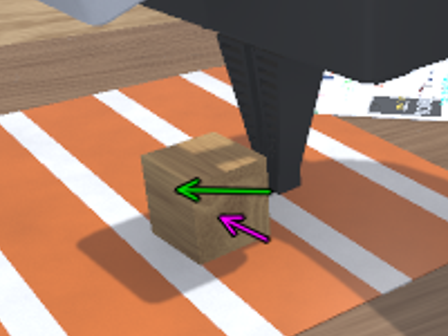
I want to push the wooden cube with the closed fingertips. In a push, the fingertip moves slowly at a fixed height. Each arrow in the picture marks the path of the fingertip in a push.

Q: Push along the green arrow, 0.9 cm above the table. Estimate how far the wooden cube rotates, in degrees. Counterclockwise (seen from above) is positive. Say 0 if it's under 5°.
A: 36
